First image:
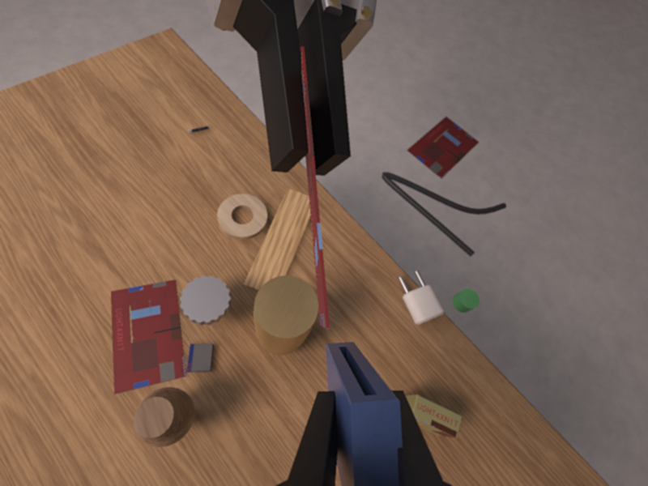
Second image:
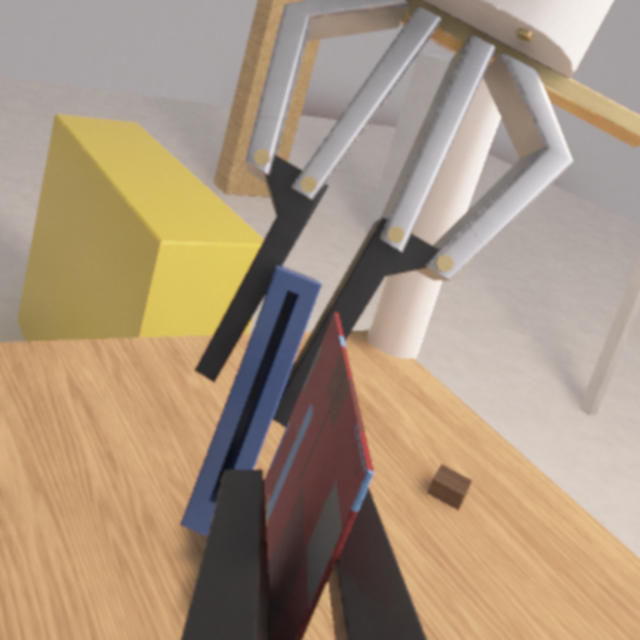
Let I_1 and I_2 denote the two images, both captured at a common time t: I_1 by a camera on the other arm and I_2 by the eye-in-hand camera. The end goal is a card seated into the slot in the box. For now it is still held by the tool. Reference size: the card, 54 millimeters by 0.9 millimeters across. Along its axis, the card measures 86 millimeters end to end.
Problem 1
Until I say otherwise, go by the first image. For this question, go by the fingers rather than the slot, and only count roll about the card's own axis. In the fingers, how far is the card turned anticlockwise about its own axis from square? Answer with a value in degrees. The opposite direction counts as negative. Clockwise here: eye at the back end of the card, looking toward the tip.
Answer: -26
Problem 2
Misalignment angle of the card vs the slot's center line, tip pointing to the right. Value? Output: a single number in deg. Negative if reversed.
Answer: 3
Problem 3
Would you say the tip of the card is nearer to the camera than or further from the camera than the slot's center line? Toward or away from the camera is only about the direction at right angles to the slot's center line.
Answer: nearer
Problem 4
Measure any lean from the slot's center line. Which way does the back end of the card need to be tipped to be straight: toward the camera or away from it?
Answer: The back end needs to be tipped toward the camera.
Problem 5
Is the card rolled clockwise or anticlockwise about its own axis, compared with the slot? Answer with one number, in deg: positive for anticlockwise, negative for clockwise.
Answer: -2
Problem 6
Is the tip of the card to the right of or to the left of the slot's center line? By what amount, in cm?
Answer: left, 0.93 cm
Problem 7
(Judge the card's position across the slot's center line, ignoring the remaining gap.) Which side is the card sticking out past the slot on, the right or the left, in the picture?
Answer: left
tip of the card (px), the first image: (324, 326)
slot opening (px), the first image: (353, 365)
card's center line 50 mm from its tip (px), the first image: (311, 186)
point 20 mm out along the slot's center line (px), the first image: (350, 306)
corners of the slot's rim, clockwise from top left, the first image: (338, 347), (346, 346), (377, 394), (364, 395)
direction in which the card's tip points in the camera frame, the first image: [0.09, 0.98, -0.20]
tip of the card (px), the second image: (292, 416)
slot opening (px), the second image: (254, 396)
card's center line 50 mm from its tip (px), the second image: (291, 521)
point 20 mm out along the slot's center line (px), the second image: (251, 412)
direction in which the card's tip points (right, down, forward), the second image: [0.08, -0.02, 1.00]
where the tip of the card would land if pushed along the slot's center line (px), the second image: (291, 404)
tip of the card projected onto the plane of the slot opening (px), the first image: (326, 368)
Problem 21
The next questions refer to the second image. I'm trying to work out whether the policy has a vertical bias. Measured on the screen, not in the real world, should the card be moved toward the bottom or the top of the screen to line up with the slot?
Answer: Top
